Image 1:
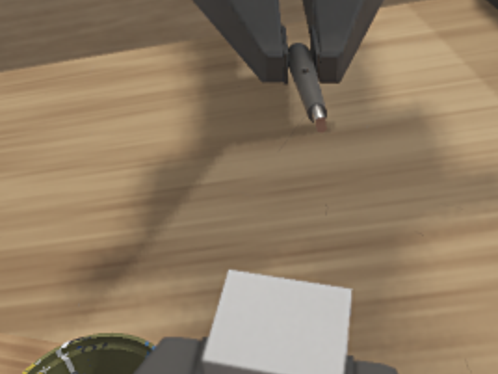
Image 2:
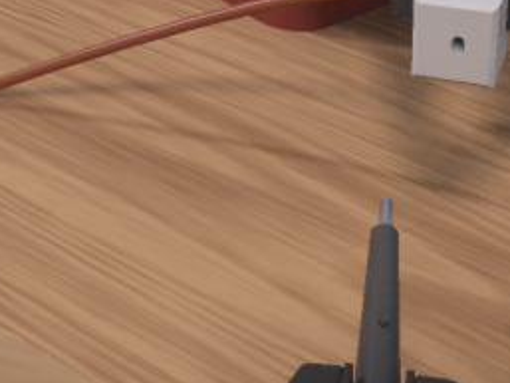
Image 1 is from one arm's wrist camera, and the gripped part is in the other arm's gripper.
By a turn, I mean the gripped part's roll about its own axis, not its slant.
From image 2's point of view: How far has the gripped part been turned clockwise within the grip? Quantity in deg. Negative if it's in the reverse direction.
9
